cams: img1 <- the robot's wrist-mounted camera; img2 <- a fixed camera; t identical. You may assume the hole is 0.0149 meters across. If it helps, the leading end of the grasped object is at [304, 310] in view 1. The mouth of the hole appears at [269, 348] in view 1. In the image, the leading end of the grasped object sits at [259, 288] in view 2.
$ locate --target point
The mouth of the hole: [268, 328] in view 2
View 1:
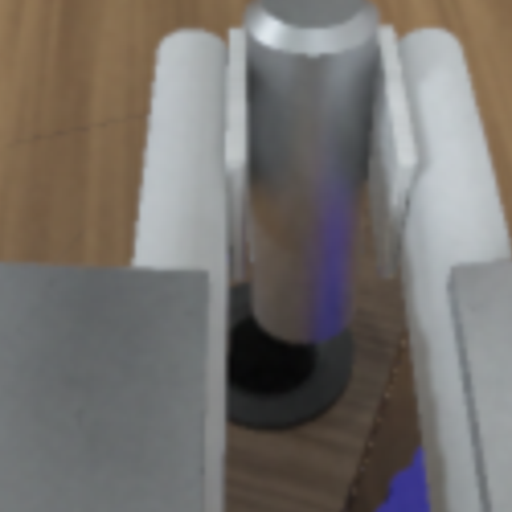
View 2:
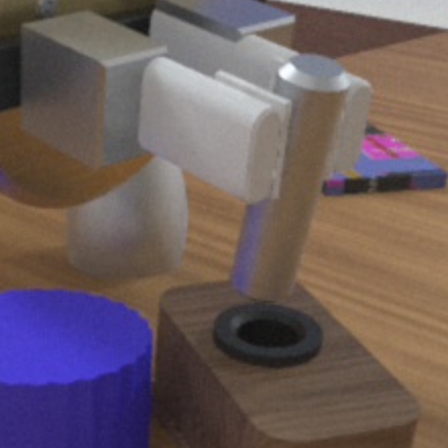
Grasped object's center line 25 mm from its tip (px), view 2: [285, 188]
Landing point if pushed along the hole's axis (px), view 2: [253, 334]
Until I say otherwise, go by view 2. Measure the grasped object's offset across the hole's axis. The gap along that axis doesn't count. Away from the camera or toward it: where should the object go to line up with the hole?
Away from it
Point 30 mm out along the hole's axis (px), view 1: [268, 237]
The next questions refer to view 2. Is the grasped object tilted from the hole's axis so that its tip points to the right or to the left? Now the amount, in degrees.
6 degrees left
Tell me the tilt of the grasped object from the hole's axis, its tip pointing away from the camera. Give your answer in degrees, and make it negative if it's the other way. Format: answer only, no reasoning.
5
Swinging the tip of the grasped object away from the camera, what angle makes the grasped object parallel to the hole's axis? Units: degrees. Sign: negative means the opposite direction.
-5
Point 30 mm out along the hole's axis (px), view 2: [285, 207]
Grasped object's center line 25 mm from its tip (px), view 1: [308, 184]
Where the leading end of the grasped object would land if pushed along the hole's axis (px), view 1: [302, 348]
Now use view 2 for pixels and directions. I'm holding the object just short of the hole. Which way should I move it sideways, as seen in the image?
Right.
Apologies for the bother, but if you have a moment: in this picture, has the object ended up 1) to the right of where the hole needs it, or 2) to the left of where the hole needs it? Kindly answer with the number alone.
2
